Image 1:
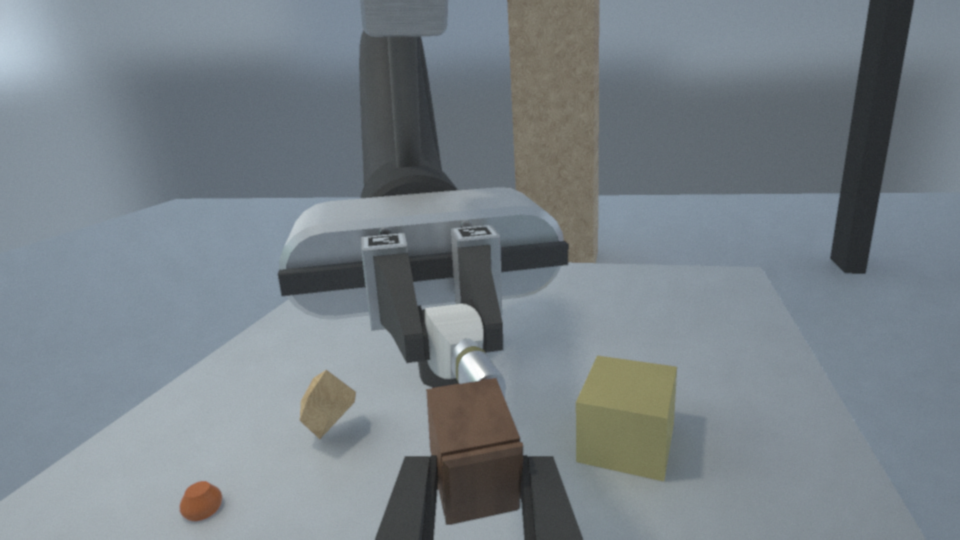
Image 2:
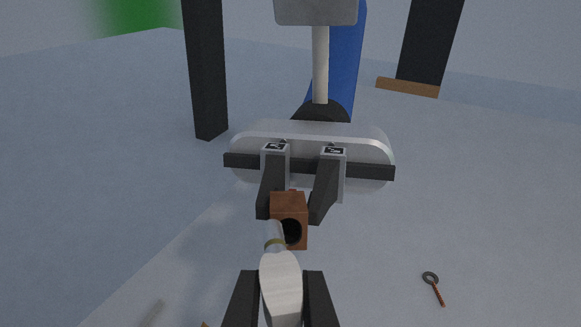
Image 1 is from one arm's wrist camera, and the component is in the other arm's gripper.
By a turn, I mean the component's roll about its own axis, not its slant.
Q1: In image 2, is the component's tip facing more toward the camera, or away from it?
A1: Away
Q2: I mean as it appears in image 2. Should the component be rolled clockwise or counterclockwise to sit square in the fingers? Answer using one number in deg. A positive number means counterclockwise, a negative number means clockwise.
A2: -3.6
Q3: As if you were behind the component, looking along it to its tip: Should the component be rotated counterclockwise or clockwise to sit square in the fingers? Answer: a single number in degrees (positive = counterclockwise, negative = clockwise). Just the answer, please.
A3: -3.6
